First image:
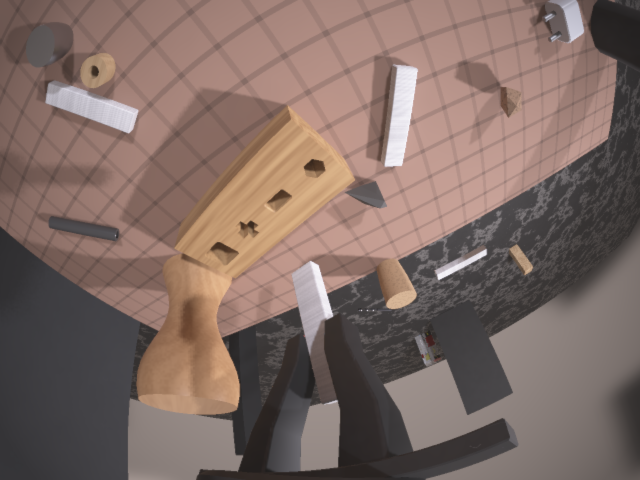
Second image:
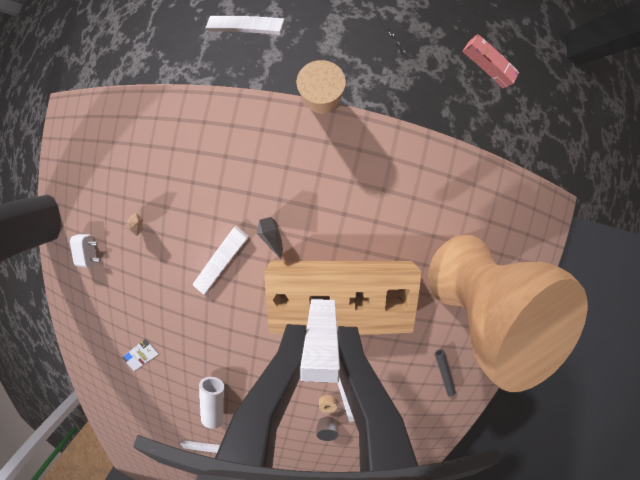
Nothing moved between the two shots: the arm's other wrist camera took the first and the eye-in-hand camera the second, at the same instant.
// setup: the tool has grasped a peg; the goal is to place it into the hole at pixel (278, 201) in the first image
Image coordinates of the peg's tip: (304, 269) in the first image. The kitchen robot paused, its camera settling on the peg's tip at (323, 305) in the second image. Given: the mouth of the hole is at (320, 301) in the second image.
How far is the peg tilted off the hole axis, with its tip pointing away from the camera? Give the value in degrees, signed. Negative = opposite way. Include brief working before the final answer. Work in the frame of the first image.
If it were straight, the peg would be seen about 52° from end-on
It's seen about 56° from end-on
Its tail end leans 56 - 52 = 4° away from the camera, so its tip points towards the camera
Answer: -4
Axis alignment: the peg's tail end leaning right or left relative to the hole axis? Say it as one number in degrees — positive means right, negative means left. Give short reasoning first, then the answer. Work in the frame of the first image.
Tip at (304, 269)
30 mm back along its center line: (316, 316)
If it were straight, that would be at (313, 315)
The difference has a component of 3.3 px right
At about 1.99 px/mm, that's 3.3 / 1.99 = 1.7 mm
Its tail end leans asin(1.7 / 30) = 3° that way, so its tip points left
Answer: +3
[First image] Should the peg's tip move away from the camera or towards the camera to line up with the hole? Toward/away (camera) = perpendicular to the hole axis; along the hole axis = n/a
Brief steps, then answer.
The first image: tip at (304, 269), hole at (278, 201)
The second image: tip at (323, 305), hole at (320, 301)
Let g be the gap along the axis, d the offset away from the first image's camera, and s the offset to the right in the first image
s ≈ 9.9 mm
In the first image it looks 39.3 mm out along the axis: 0.6 g + 0.8 d - 0.04 s = 39.3
In the second image it looks 2.2 mm out along the axis: 0.44 g - 0.72 d - 0.54 s = 2.2
Solving: g = 44.2 mm, d = 16.5 mm
Answer: Towards
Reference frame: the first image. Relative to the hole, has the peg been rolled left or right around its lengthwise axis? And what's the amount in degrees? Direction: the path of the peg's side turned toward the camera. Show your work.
Across its tip, its midline runs from (295, 274) to (313, 262)
Matched to the hole, that would run from (296, 275) to (313, 262)
So it's rolled about 2° right
Answer: 2° right
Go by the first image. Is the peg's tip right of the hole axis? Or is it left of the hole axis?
Right
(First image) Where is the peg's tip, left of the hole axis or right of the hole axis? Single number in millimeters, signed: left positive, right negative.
-9.9
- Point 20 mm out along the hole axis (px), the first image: (280, 221)
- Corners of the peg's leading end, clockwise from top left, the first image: (292, 273), (309, 260), (317, 264), (299, 276)
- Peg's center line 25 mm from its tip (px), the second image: (322, 321)
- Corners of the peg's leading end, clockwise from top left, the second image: (312, 299), (334, 300), (333, 310), (312, 309)
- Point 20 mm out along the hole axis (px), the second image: (319, 313)
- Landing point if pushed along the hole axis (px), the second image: (323, 279)
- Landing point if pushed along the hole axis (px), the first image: (295, 218)
